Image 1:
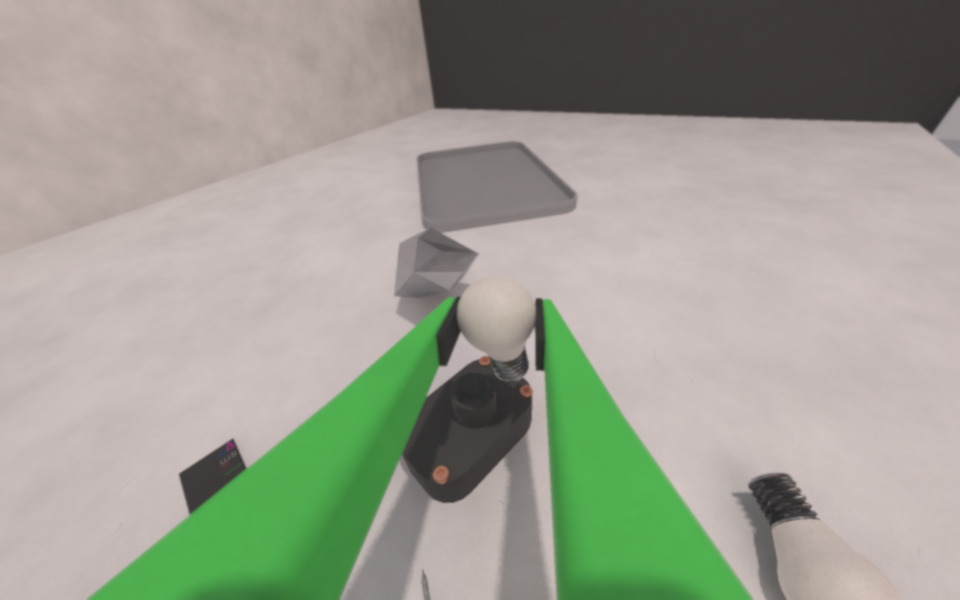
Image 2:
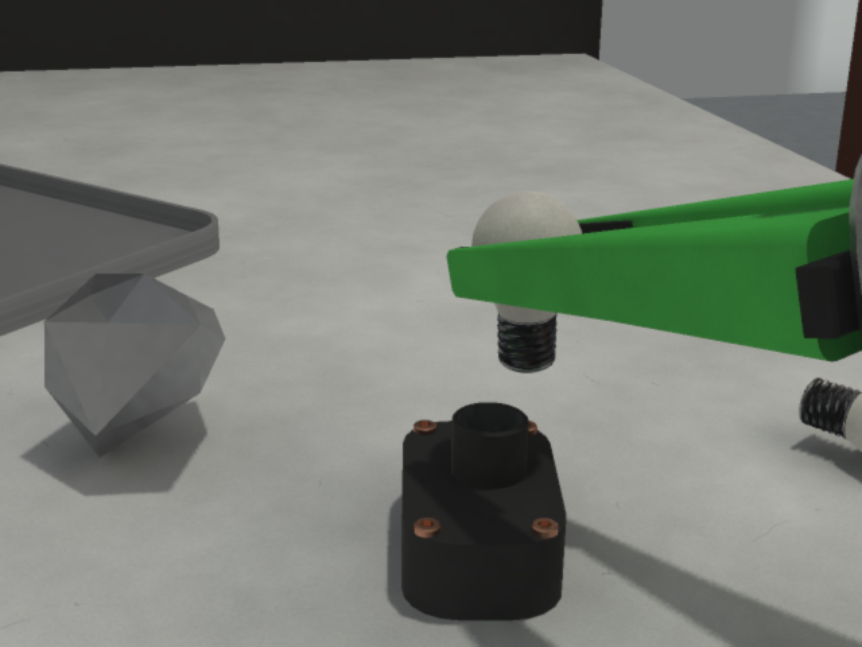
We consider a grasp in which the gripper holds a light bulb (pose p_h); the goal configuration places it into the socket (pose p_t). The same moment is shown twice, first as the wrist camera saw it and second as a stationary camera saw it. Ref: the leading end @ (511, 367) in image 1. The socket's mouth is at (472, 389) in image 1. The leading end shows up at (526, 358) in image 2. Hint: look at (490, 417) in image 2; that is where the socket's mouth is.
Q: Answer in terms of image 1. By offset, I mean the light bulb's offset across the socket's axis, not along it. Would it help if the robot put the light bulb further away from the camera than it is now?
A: No

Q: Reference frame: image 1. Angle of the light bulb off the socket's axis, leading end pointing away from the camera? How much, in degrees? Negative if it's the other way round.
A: 4

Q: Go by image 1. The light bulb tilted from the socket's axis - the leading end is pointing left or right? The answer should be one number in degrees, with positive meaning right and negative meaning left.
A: 9

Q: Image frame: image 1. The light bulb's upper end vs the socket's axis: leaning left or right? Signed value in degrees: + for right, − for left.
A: -9

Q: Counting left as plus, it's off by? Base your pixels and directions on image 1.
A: -15.8 mm

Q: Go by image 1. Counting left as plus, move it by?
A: 15.8 mm
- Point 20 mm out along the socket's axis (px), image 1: (467, 355)
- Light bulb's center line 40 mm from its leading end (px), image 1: (489, 291)
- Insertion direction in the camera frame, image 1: [0.08, 0.77, 0.63]
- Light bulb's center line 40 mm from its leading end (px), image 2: (527, 205)
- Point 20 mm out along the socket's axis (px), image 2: (493, 337)
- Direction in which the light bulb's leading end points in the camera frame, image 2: [0.04, 0.86, 0.51]
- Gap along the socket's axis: 9.2 mm
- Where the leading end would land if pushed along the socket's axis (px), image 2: (525, 394)
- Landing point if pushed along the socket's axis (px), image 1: (511, 382)

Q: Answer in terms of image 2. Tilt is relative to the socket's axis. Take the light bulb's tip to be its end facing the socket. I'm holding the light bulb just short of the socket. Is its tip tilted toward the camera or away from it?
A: Away from the camera.
